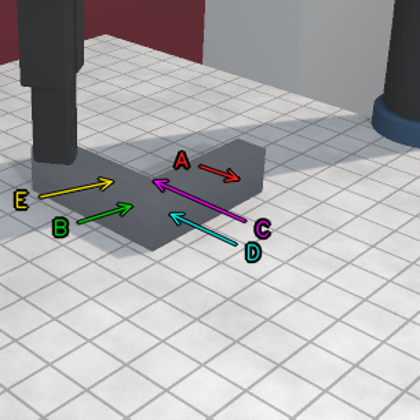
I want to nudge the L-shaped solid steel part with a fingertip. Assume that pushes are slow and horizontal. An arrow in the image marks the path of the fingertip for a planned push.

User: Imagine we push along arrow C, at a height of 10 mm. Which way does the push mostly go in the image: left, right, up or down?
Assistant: left

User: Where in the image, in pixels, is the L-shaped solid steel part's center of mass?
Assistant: (149, 188)

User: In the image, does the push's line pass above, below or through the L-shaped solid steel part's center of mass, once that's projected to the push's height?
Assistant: Above it

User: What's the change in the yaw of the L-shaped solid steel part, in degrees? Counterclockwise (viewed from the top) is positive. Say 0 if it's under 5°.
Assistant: 32
